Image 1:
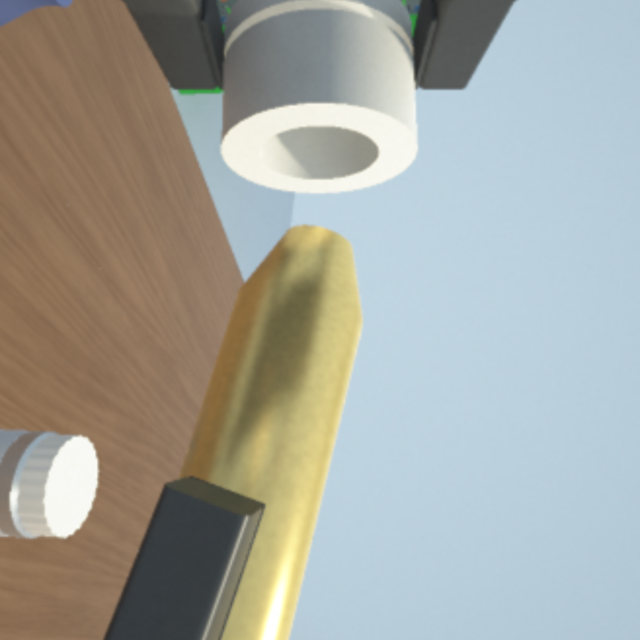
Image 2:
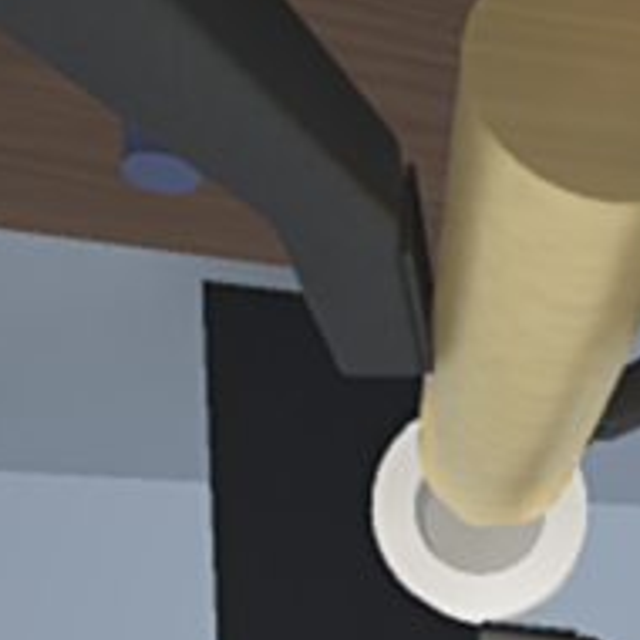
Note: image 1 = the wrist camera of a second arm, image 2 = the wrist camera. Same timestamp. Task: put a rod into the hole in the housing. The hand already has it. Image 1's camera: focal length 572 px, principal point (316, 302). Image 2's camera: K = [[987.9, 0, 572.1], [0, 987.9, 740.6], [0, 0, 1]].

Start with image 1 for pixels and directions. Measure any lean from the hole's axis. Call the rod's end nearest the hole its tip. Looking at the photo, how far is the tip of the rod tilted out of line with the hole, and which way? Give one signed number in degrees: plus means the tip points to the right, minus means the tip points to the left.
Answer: 15°

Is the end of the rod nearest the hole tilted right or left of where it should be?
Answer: right

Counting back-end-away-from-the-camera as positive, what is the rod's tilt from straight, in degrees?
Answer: -9 degrees

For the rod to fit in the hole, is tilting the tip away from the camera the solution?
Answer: No

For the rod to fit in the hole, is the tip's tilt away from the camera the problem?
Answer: Yes

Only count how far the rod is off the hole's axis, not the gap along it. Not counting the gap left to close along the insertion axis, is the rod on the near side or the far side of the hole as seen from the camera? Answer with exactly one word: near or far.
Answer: near

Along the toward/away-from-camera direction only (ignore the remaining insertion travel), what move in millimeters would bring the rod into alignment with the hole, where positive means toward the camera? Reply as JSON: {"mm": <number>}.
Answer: {"mm": -2}
